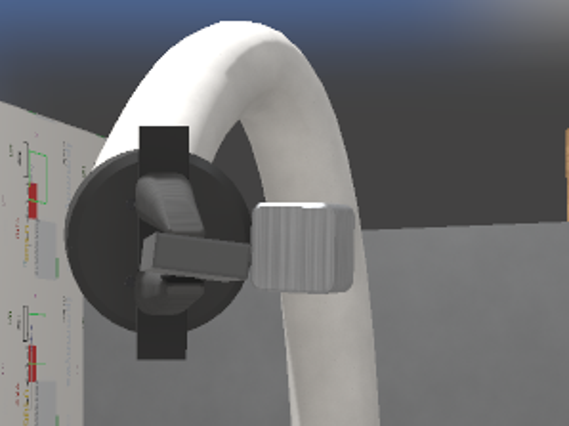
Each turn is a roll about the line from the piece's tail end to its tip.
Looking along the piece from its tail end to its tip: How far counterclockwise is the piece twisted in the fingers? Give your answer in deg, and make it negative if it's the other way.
+7
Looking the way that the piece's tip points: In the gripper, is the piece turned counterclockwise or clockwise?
counterclockwise
